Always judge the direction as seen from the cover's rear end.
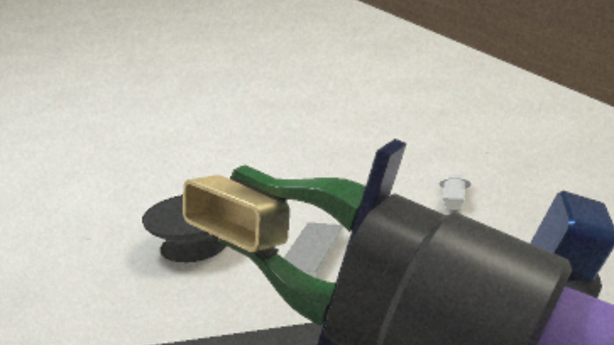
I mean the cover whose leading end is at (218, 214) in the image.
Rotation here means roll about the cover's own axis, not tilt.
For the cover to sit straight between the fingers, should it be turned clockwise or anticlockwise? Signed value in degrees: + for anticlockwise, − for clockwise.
13
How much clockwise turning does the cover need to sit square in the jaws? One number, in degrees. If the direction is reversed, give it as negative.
-13
